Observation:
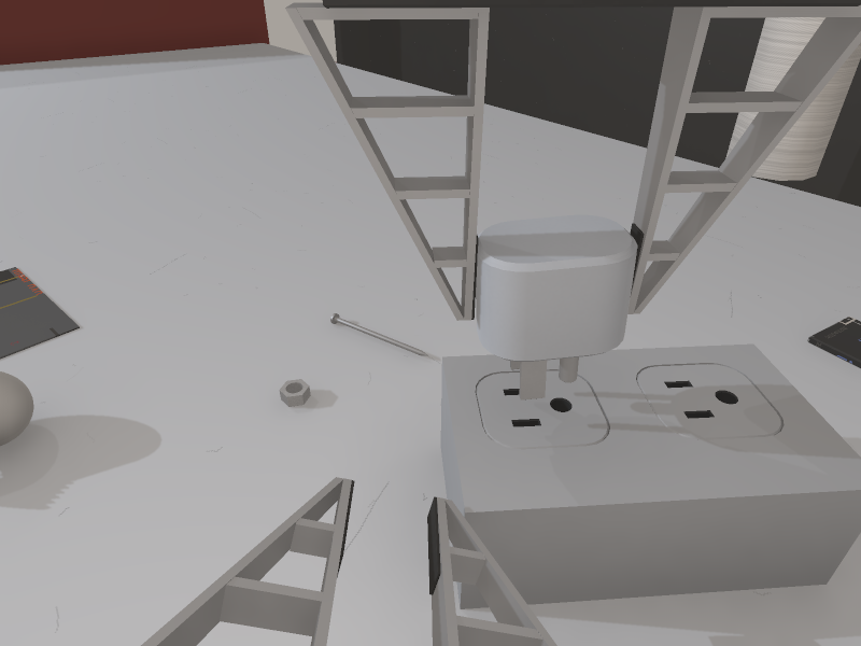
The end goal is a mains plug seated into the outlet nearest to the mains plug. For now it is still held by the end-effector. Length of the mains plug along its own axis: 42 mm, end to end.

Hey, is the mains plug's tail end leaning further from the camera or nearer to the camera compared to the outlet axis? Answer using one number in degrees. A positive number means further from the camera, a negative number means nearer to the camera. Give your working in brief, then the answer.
Tip at (545, 380)
30 mm back along its center line: (551, 282)
If it were straight, that would be at (560, 282)
The difference has a component of 1.3 px nearer to the camera
At about 2.01 px/mm, that's 1.3 / 2.01 = 0.6 mm
Its tail end leans asin(0.6 / 30) = 1° that way, so its tip points further from the camera
Final answer: -1
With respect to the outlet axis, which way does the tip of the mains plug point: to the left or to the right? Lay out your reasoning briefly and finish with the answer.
Tip at (545, 380)
30 mm back along its center line: (551, 282)
If it were straight, that would be at (560, 282)
The difference has a component of 8.5 px to the left
At about 4.29 px/mm, that's 8.5 / 4.29 = 2.0 mm
Its tail end leans asin(2.0 / 30) = 4° that way, so its tip points to the right
Final answer: right
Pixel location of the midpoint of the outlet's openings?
(539, 405)
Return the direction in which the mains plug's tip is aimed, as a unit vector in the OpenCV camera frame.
[0.07, 0.83, 0.55]
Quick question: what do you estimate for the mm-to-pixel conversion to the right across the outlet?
3.7
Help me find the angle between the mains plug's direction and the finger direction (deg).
4
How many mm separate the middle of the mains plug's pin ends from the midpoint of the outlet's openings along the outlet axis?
8.5 mm
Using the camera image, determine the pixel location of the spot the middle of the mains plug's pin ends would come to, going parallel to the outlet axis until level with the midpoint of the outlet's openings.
(542, 404)
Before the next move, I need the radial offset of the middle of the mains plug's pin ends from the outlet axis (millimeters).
0.9
